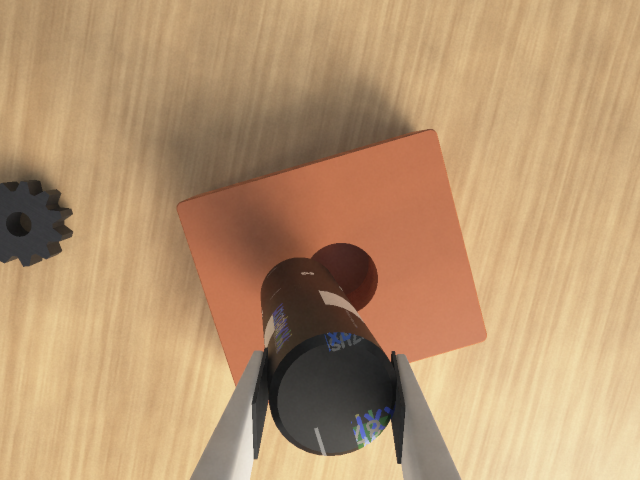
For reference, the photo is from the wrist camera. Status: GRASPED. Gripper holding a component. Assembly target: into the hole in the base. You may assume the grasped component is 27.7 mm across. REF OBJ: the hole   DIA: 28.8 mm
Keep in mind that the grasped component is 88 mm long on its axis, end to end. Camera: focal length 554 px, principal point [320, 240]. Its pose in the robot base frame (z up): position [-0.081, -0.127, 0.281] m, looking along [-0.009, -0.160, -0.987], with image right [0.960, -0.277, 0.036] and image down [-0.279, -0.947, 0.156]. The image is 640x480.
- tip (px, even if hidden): [298, 293]
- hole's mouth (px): [340, 279]
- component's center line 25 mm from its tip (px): [305, 313]
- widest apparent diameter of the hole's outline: 75 px
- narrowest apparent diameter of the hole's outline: 72 px
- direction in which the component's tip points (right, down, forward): [-0.13, -0.15, 0.98]
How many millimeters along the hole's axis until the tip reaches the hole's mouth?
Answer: Hard to tell from nearly end-on: probably 0 to 20 mm. A look from the side would help.
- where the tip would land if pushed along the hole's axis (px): [298, 285]
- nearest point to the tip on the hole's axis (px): [343, 287]
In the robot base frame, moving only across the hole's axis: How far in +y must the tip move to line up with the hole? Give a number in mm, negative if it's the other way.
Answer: -2
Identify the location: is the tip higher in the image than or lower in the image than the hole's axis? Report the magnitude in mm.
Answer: lower, 2 mm
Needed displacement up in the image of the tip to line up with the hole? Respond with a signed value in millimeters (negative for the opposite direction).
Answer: 2
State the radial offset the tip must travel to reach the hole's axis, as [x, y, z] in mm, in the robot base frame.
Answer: [16.2, -2.3, 0.0]
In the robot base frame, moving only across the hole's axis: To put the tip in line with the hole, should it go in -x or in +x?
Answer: +x
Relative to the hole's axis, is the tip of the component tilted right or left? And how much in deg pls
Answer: left, 5°
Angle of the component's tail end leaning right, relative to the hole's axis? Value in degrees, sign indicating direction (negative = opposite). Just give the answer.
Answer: 5
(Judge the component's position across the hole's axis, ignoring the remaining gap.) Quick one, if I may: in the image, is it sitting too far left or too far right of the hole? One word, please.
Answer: left
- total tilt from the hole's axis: 5°
